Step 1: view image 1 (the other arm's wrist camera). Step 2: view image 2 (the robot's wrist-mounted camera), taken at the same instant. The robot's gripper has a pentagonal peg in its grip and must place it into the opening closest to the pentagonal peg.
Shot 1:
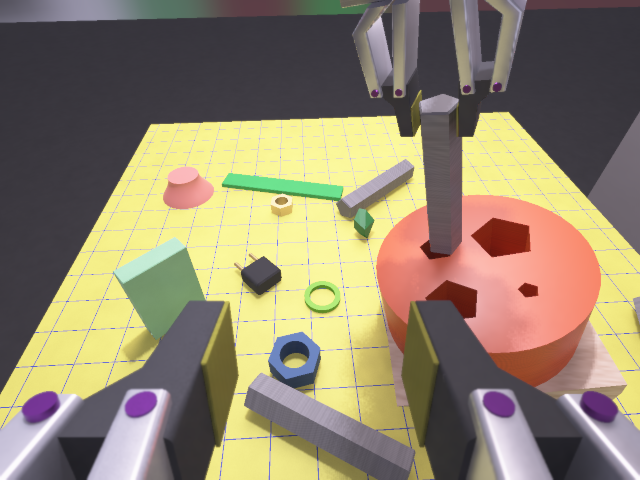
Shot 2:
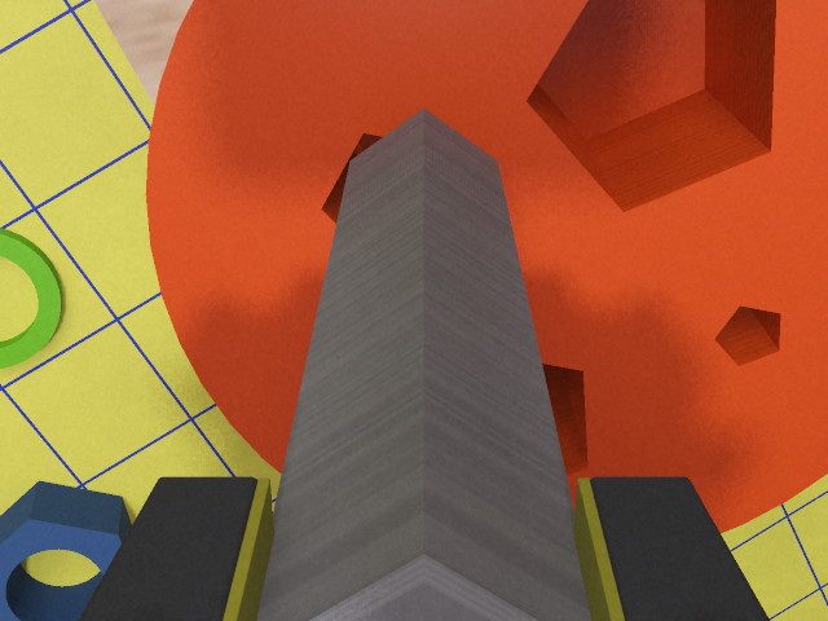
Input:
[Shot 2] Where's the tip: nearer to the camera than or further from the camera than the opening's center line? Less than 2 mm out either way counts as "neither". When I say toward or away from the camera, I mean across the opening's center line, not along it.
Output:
Nearer
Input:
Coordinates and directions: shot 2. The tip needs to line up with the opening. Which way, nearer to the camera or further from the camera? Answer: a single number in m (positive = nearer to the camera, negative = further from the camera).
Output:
-0.0044
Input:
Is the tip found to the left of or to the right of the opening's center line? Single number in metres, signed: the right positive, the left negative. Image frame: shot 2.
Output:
0.0049
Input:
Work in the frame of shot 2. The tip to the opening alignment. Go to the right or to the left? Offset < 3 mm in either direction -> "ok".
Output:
Left
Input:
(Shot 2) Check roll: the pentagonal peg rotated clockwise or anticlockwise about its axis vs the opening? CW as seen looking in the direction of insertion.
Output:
Clockwise
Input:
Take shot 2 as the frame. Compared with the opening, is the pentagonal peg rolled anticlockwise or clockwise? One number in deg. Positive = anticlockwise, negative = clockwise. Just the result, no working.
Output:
-24
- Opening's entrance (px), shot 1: (436, 247)
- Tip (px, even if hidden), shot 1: (444, 244)
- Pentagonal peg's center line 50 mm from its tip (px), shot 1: (442, 198)
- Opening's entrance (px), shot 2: (396, 201)
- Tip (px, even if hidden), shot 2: (423, 181)
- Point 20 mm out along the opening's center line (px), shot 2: (393, 240)
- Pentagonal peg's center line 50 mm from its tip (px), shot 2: (423, 292)
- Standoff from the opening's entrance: 0.0011 m
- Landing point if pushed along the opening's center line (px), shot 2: (423, 179)
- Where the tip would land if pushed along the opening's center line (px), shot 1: (444, 245)
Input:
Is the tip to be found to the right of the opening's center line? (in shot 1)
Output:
Yes
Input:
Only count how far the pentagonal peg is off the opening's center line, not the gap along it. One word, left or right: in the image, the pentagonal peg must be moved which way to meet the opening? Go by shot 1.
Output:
left
